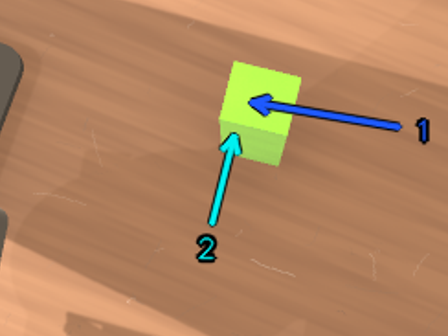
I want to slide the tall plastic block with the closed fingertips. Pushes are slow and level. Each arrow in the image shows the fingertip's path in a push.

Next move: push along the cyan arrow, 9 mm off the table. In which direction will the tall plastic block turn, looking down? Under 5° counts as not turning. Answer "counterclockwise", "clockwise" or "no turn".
clockwise
